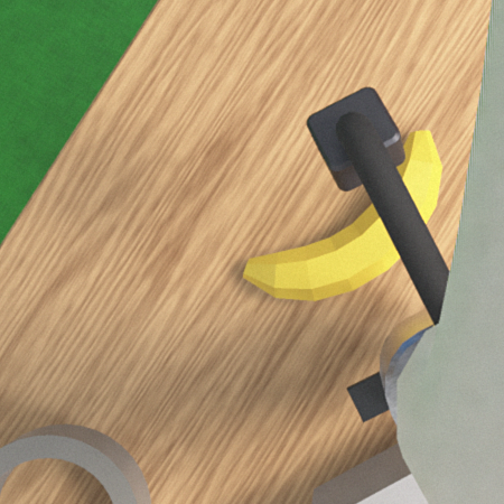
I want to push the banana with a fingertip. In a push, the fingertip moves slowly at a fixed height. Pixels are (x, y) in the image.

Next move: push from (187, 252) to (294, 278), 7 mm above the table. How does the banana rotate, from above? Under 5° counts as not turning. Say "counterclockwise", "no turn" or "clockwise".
counterclockwise
